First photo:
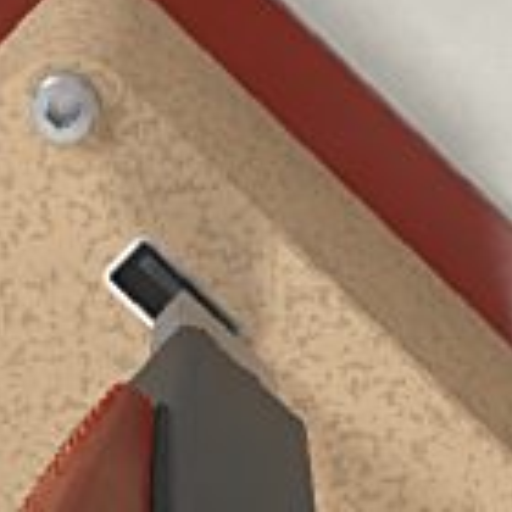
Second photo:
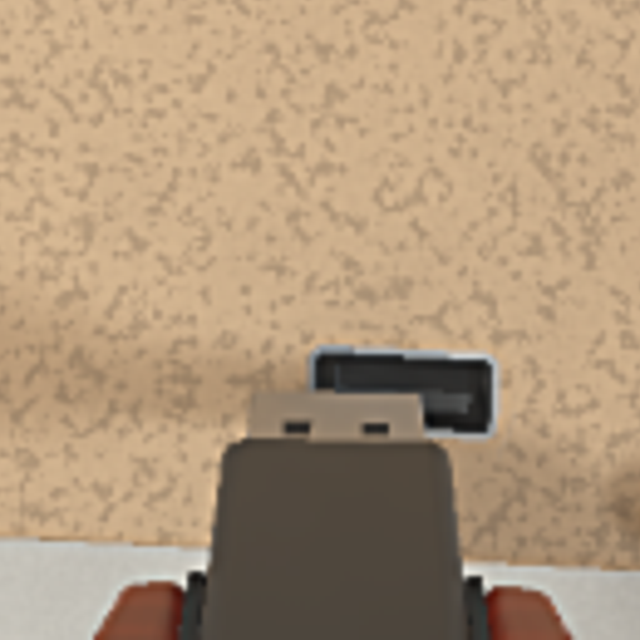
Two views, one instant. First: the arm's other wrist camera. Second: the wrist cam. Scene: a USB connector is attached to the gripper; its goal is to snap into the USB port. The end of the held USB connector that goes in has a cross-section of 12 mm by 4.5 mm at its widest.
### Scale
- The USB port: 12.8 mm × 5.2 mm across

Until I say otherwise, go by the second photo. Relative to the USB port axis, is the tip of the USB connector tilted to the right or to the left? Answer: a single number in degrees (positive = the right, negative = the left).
0
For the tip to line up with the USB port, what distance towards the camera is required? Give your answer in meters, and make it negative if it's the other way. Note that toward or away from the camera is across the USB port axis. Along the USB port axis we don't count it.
0.0006
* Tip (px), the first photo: (214, 347)
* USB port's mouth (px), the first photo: (172, 303)
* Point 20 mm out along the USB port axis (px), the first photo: (164, 409)
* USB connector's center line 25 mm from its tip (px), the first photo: (213, 495)
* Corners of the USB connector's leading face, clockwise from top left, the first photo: (182, 287), (277, 372), (245, 408), (151, 322)
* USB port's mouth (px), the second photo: (403, 392)
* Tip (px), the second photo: (336, 423)
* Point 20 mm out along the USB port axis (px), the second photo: (411, 533)
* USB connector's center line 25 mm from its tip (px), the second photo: (334, 622)
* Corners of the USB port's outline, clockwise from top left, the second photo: (315, 350), (493, 360), (490, 433), (312, 424)
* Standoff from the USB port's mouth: 0.0034 m
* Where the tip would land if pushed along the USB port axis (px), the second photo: (336, 401)
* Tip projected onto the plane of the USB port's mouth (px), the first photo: (214, 331)
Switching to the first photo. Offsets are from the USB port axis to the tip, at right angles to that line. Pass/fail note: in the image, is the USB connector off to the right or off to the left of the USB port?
Off to the right
